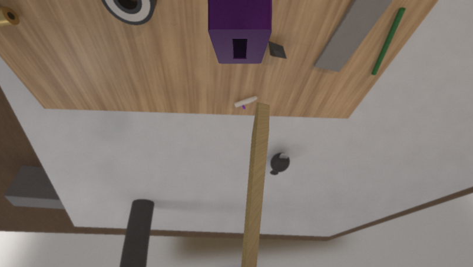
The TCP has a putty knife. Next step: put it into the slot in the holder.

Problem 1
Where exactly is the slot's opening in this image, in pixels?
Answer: (239, 50)
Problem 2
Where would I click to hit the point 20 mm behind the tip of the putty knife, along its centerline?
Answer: (257, 175)
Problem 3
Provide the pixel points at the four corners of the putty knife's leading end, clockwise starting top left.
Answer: (256, 102), (259, 102), (269, 104), (267, 104)
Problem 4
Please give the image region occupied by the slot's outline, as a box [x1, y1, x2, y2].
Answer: [232, 39, 247, 58]
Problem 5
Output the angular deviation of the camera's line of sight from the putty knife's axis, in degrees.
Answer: 87.7
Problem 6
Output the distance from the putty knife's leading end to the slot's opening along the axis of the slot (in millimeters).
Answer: 17.5
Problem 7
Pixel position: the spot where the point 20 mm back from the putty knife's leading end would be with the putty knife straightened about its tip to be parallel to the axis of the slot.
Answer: (263, 177)
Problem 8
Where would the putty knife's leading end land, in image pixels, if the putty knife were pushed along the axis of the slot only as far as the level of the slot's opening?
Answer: (264, 36)
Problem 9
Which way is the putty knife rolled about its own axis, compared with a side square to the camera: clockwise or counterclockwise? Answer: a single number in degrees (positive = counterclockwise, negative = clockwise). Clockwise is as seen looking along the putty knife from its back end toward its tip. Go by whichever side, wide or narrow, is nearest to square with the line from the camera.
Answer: 14.0
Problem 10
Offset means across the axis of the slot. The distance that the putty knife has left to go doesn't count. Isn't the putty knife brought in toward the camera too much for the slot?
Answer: Yes
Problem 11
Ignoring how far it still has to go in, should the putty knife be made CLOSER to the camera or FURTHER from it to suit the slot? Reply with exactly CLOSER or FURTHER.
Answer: FURTHER
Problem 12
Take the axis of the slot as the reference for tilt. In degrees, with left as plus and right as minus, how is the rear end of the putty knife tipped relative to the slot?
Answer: +4.4°
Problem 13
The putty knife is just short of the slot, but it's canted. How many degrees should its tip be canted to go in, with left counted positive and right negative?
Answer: +4.4°
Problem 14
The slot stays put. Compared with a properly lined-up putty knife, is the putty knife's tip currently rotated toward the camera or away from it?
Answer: The tip is rotated 3.9° toward the camera.
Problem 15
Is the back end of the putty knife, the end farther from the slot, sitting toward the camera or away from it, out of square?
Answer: Away from it
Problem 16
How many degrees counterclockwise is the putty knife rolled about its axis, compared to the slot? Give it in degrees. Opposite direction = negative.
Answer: 19.9
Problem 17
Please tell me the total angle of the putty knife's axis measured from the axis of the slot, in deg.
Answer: 5.8
